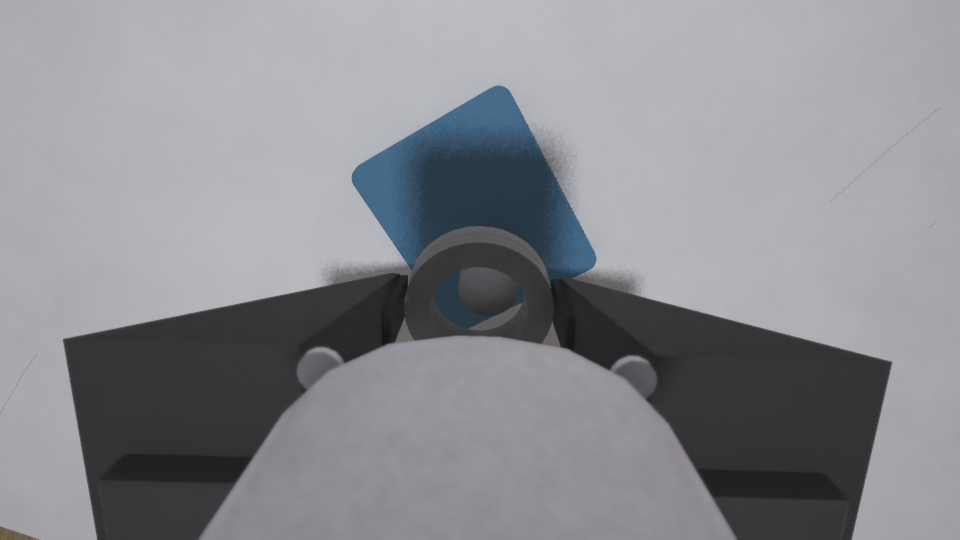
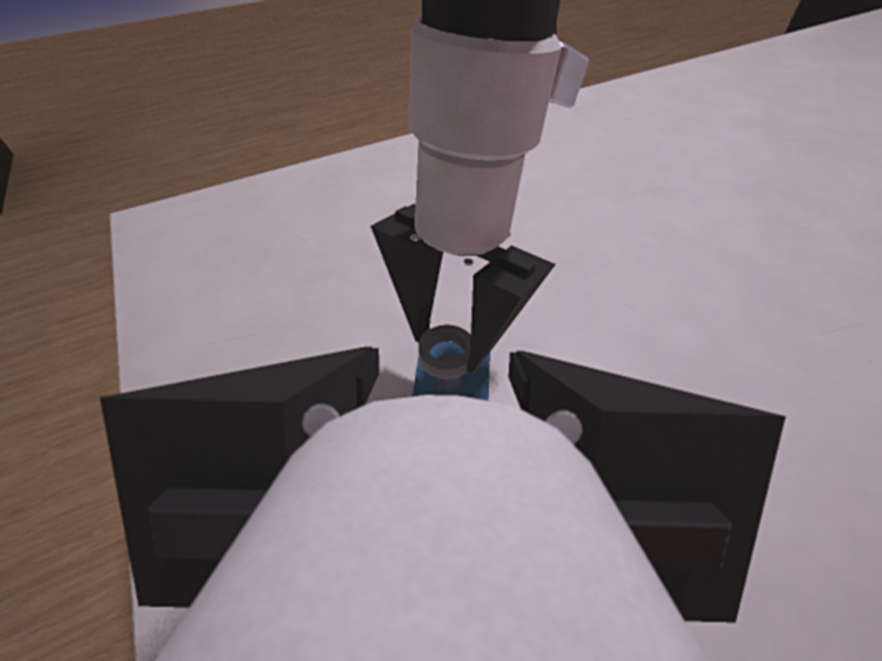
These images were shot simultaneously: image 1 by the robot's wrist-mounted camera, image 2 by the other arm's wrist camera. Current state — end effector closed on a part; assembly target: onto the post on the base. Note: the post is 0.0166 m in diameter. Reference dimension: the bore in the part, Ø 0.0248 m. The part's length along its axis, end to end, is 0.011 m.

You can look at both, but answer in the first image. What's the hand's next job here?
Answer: It's lined up and straight, so slide it straight on.
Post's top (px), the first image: (488, 290)
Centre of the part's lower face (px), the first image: (479, 291)
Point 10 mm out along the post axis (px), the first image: (488, 307)
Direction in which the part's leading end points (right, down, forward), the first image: [0.00, -0.43, 0.90]
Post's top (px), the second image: (448, 362)
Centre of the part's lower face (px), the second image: (446, 356)
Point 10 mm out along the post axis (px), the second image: (448, 353)
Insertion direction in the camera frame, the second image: [0.02, 0.62, 0.78]
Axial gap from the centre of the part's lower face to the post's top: 3.6 mm
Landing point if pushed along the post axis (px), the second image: (447, 359)
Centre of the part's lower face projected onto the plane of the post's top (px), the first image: (479, 285)
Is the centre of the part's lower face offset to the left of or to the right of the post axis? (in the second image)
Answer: Left
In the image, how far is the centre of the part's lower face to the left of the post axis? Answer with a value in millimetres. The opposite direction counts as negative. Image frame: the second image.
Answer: 1.1
